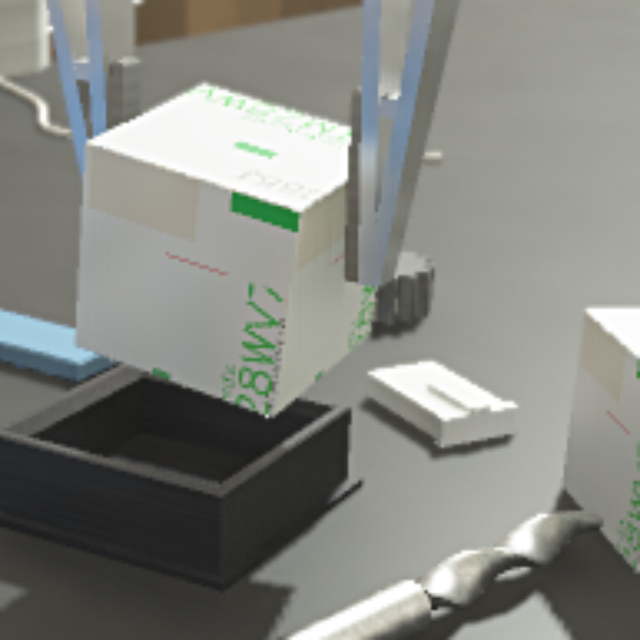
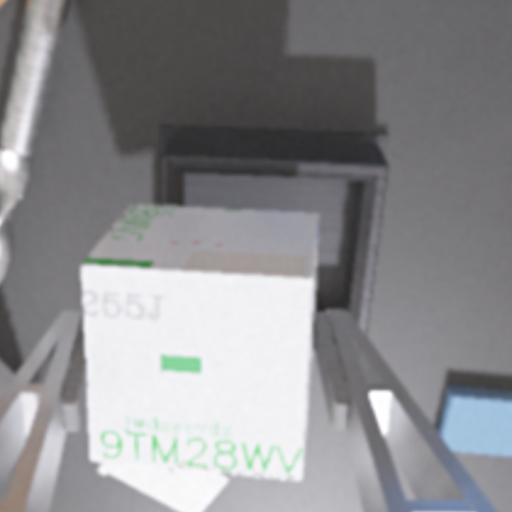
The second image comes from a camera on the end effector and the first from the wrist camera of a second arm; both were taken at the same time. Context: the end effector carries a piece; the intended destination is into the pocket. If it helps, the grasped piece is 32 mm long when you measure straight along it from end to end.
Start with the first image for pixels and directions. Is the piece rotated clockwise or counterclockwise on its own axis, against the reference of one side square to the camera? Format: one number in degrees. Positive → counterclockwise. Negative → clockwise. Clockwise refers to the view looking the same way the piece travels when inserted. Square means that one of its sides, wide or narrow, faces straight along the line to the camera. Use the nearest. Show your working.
Across its leading end, its midline runs from (133,308) to (323,375)
Square to the camera, that would run from (117,328) to (334,354)
So it's rolled about 26° clockwise
So: -26
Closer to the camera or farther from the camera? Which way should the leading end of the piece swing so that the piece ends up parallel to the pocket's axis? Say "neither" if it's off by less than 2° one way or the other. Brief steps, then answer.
If it were straight, the piece would be seen about 71° from end-on
It's seen about 63° from end-on
Its tail end leans 71 - 63 = 8° closer to the camera, so its leading end points farther from the camera
So: Closer
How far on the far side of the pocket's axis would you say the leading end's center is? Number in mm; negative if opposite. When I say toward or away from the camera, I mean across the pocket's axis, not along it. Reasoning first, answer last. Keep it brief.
The first image: leading end at (226,341), pocket at (174,418)
The second image: leading end at (222,296), pocket at (269,263)
Let g be the gap along the axis, d the offset away from the first image's camera, and s the offset to the right in the first image
s ≈ 8.2 mm
In the first image it looks 12.2 mm out along the axis: 0.93 g + 0.37 d - 0.01 s = 12.2
In the second image it looks 5.2 mm out along the axis: 0.43 g + 0.84 d + 0.33 s = 5.2
Solving: g = 15.1 mm, d = -4.8 mm
So: -4.8
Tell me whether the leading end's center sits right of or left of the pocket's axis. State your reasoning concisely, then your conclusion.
Leading end at (226,341), pocket at (174,418)
Gap along the axis ≈ 15.1 mm
Pushed straight in, it lands at (224,430)
Its miss has a component of 50.3 px right
Scale that way ≈ 6.15 px/mm
Offset = 50.3 / 6.15 = 8.2 mm
So: Right
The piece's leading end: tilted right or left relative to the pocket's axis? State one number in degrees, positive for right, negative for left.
-4
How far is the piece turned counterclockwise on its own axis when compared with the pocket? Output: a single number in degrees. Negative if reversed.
2
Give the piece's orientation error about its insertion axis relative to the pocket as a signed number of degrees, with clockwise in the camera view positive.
-2°
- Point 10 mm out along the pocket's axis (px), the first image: (175,360)
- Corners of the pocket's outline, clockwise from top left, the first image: (20,429), (142,366), (320,408), (212,479)
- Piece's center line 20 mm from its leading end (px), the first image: (239,222)
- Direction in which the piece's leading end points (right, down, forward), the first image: [-0.13, 0.80, 0.58]
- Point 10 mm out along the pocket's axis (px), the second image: (271,285)
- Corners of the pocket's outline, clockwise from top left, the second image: (183,176), (366,184), (347,342), (179,335)
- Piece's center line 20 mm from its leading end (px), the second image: (206,341)
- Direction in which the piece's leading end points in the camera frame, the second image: [0.16, -0.35, 0.92]
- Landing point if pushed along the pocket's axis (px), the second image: (222,262)
